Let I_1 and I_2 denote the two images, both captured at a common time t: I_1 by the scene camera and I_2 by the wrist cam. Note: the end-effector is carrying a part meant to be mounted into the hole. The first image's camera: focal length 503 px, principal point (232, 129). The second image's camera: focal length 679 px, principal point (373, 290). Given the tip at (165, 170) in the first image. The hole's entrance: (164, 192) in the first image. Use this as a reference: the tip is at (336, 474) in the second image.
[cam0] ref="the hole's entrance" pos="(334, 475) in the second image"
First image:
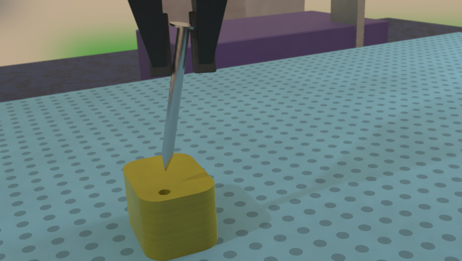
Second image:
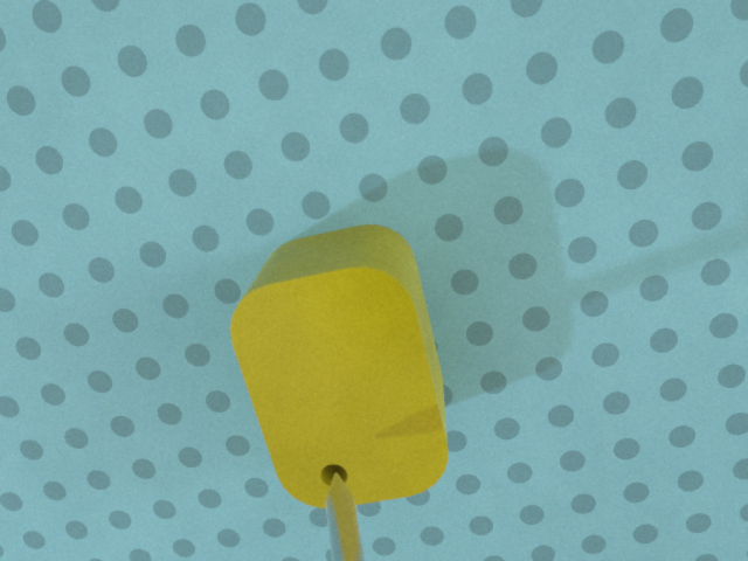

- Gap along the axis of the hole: 8.6 mm

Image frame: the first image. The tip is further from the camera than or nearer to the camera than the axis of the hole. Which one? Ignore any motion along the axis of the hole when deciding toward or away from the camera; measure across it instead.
Further

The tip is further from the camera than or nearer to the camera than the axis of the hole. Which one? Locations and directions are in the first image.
Further
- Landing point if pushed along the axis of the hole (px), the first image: (166, 186)
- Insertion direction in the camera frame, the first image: [0.04, 0.94, 0.34]
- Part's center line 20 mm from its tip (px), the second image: (345, 540)
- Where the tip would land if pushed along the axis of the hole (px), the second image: (340, 451)
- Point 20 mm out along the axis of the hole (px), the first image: (160, 154)

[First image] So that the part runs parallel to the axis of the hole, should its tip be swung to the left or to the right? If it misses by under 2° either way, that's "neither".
Right

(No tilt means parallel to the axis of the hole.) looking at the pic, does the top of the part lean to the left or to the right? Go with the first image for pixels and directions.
right
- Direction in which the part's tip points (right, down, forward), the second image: [-0.14, -0.36, 0.92]
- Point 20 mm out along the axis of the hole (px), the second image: (322, 536)
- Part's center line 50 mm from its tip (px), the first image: (177, 73)
